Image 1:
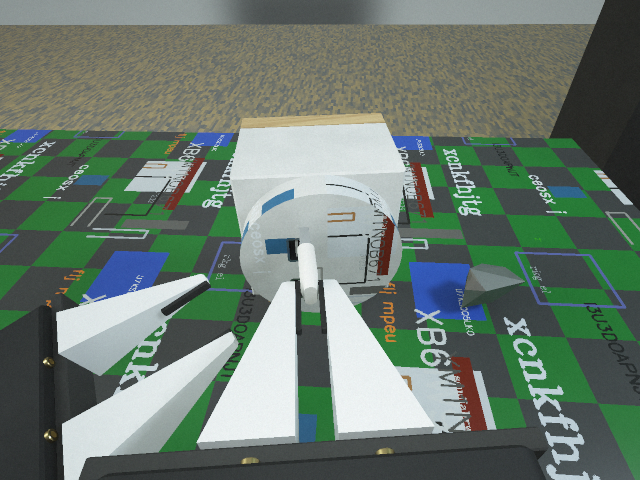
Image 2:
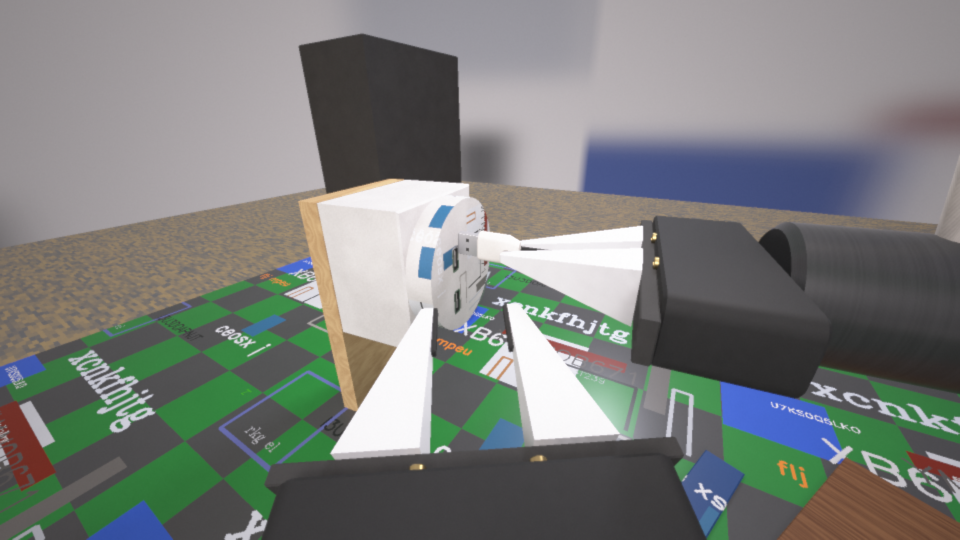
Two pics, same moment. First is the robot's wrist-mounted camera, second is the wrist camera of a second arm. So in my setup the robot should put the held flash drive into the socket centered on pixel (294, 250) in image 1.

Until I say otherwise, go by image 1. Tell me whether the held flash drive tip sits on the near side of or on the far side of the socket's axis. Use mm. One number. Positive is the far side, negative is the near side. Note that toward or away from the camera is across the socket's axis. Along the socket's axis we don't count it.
-8.7

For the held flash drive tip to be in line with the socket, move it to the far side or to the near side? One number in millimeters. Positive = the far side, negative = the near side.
8.7

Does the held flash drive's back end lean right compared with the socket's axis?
yes

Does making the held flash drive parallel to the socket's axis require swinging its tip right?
yes

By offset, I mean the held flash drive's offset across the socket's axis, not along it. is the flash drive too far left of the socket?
no
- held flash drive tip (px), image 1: (304, 236)
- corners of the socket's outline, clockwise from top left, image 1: (288, 240), (299, 239), (301, 259), (290, 260)
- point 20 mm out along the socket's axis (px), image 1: (295, 281)
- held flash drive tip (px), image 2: (459, 242)
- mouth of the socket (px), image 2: (455, 259)
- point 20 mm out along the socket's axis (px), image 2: (488, 264)
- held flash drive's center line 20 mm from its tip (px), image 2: (493, 247)
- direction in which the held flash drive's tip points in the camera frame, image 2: [-0.93, -0.17, 0.31]
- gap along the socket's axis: 0.5 mm
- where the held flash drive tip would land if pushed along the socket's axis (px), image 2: (458, 242)
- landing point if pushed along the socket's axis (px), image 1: (304, 236)

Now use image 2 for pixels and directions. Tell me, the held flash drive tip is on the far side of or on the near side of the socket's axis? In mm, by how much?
1.0 mm to the far side

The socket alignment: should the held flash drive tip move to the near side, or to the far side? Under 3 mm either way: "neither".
neither

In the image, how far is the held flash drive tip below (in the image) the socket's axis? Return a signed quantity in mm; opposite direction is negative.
-9.7

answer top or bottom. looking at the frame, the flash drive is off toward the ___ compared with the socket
top
